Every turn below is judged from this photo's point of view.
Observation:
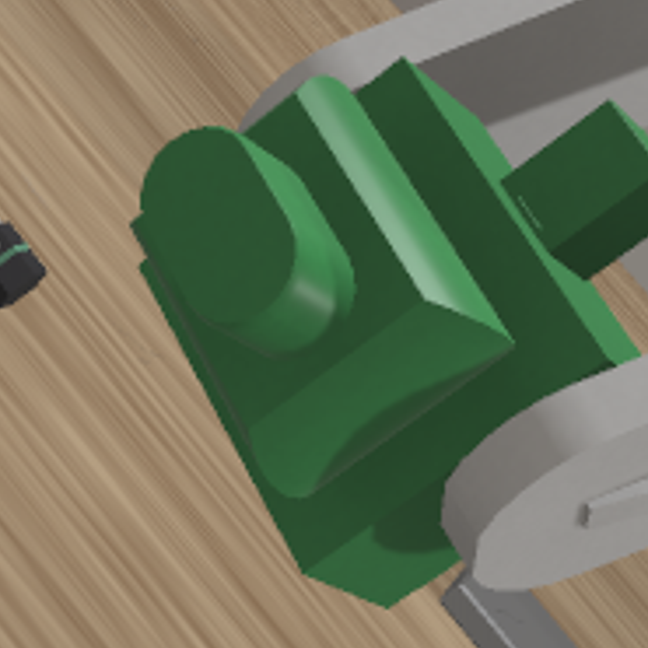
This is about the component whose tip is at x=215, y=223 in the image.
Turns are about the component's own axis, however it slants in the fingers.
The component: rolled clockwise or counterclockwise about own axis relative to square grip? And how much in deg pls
0°
